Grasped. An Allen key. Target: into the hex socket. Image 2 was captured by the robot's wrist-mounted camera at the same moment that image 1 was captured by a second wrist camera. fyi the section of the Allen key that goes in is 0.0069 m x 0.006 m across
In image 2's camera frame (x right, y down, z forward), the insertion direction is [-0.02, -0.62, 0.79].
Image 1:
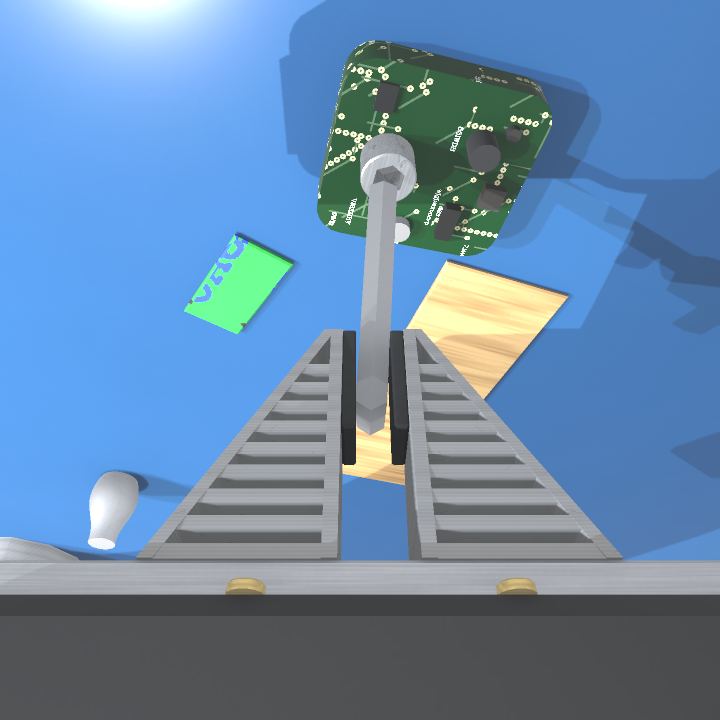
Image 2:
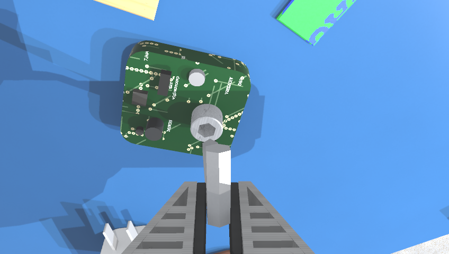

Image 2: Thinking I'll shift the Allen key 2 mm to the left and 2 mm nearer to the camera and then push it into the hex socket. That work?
Not yet. Swing the Allen key's rear end 2.9° to the left and 21.6° further from the camera, pivoting on its leading end. Twist it 13.4° clockwise, as seen from its rear end. Then make that move, and guide it straight in.
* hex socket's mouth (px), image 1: (388, 179)
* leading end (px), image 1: (383, 189)
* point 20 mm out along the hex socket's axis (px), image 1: (392, 232)
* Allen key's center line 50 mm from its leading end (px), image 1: (370, 407)
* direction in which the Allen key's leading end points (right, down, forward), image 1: [0.06, -0.94, 0.35]
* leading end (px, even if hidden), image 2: (210, 146)
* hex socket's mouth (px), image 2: (206, 130)
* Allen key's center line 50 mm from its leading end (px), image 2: (219, 212)
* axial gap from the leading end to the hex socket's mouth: 7 mm
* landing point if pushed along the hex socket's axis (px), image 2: (210, 134)
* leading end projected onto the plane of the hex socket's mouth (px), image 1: (382, 171)
